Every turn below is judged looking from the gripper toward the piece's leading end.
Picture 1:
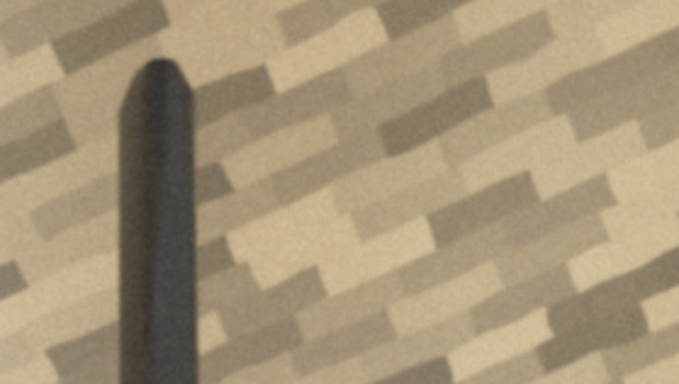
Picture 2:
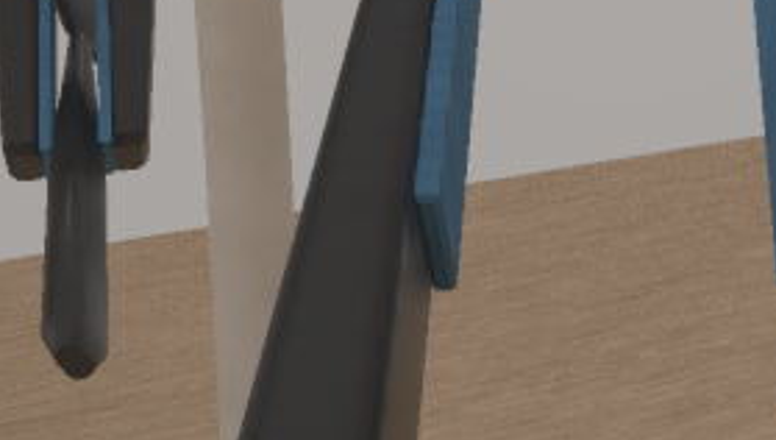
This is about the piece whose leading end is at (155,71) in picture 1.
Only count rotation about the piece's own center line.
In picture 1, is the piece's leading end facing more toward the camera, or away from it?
Away
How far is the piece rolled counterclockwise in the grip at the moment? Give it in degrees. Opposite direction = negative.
-27
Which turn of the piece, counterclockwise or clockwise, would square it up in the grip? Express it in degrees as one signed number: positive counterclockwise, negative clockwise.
27
